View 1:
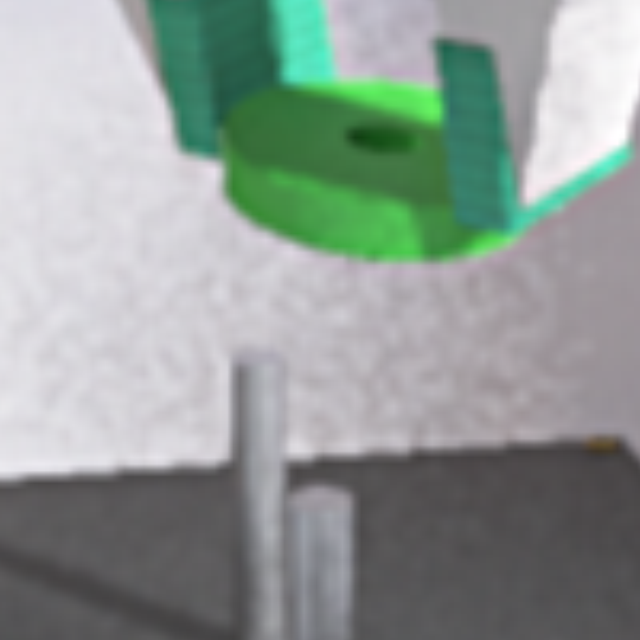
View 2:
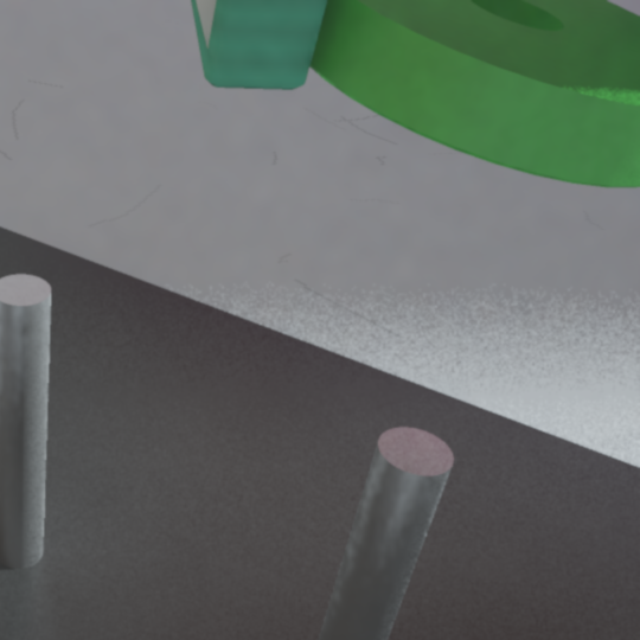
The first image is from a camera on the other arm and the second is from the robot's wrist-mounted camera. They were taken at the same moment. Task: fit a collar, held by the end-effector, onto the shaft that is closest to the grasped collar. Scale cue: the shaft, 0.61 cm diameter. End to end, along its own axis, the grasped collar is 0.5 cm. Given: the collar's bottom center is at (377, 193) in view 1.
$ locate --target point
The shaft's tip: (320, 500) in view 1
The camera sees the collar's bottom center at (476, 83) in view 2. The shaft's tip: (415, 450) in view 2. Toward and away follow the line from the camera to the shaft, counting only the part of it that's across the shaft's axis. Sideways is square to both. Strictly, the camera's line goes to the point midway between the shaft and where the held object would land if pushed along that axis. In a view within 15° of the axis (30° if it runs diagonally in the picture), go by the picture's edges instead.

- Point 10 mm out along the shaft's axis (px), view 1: (320, 401)
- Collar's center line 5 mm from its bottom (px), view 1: (382, 143)
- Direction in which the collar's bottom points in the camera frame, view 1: [-0.10, 0.85, 0.52]
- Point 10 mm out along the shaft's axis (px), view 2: (448, 352)
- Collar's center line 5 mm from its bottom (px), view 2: (511, 15)
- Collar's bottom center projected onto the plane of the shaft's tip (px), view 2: (384, 393)
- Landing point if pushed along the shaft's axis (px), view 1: (373, 476)
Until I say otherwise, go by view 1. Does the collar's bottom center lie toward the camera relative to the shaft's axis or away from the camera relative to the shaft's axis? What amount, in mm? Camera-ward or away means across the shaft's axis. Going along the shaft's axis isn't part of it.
Away, 5.9 mm
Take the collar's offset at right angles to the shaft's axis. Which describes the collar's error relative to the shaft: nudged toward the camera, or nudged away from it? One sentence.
It's nudged away from the camera.
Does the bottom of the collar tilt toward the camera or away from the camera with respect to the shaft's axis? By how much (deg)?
Away, 10 degrees
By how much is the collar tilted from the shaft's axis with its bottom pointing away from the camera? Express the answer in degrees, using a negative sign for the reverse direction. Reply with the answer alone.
10
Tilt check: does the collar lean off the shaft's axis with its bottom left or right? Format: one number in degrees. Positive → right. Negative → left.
-5
